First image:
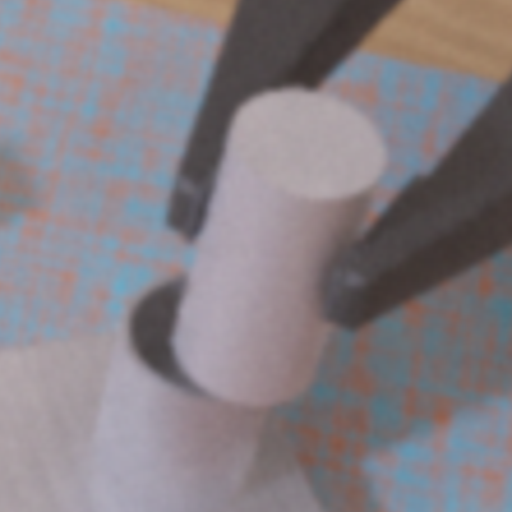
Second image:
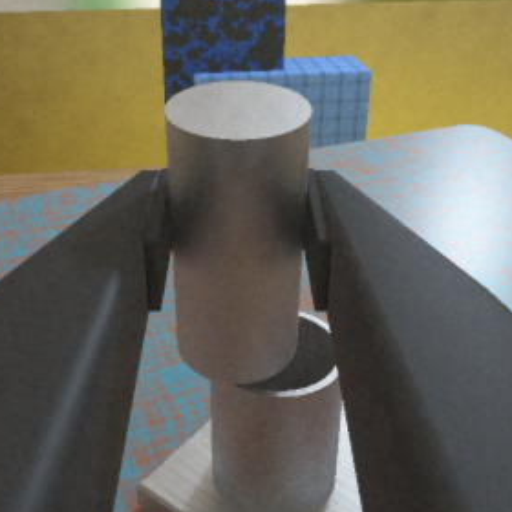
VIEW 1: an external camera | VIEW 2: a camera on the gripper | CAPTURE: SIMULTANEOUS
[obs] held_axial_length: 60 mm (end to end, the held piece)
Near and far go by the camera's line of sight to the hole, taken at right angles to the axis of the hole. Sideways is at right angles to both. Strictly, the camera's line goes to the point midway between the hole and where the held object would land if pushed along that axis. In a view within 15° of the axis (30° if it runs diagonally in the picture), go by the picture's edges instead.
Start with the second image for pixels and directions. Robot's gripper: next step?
Tilt the held piece's upper end 4.5° away from the viewer, pivoting on its lower end. Move the held piece 10 mm to the right. Then push it straight in.
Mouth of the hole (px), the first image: [201, 335]
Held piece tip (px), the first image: [245, 350]
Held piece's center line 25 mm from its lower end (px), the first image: [270, 268]
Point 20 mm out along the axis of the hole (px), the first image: [216, 274]
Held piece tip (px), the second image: [237, 339]
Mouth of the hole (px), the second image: [277, 348]
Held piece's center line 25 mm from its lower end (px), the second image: [237, 254]
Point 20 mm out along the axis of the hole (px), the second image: [279, 279]
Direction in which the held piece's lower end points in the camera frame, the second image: [0.00, 0.87, 0.49]
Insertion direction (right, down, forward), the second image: [0.00, 0.91, 0.42]
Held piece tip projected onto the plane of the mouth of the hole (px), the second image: [237, 348]
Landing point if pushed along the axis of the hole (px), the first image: [242, 359]

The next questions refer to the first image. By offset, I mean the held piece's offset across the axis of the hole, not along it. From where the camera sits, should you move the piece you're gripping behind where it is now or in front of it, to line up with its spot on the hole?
Behind

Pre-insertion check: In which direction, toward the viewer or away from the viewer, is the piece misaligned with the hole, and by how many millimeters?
Toward the viewer, 3 mm
